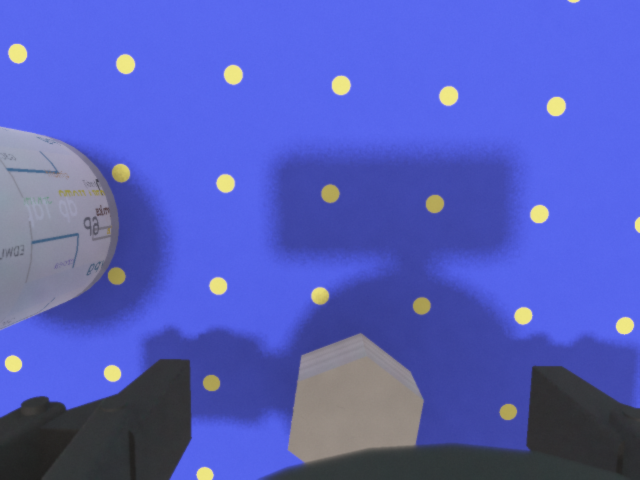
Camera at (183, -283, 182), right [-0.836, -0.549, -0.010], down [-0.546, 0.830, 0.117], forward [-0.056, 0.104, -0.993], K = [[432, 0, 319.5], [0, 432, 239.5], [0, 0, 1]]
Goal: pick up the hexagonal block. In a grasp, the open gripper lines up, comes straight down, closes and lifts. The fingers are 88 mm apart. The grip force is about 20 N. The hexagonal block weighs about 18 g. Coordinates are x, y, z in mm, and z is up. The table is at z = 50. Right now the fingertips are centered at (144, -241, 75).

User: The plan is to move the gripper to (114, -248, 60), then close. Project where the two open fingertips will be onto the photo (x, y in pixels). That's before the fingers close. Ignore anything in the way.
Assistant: (307, 411) and (604, 417)

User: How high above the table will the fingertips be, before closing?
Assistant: 10 mm

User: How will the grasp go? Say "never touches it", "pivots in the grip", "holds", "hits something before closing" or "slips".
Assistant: hits something before closing
